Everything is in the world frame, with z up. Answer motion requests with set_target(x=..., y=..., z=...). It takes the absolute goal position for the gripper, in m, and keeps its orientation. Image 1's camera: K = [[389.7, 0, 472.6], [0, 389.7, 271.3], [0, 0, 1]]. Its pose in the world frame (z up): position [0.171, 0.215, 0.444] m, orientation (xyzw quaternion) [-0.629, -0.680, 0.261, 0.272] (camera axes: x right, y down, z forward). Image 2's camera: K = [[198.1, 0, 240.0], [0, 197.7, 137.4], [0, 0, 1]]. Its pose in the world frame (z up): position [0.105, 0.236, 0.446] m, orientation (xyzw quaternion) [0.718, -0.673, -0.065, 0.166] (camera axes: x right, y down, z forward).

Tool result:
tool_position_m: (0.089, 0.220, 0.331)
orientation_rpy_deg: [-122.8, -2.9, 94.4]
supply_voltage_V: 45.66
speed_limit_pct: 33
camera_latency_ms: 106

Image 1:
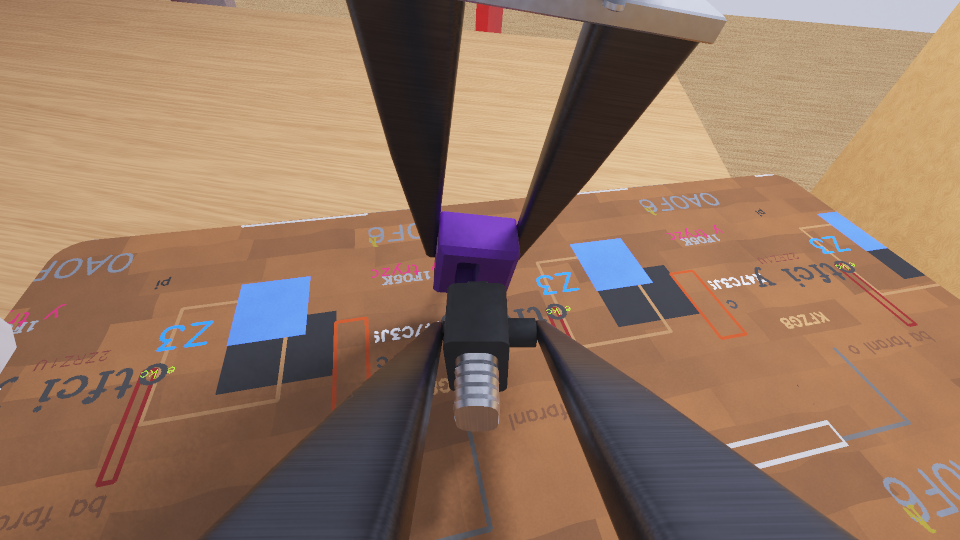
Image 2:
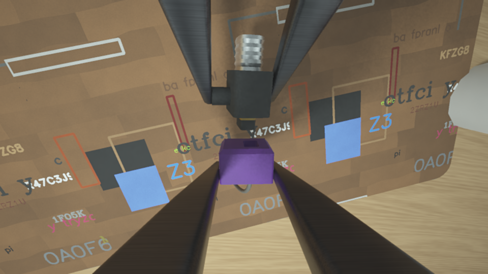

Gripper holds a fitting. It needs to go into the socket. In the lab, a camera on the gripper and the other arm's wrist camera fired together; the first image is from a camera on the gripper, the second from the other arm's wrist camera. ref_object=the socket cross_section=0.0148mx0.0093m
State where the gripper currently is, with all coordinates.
(0.089, 0.220, 0.331)
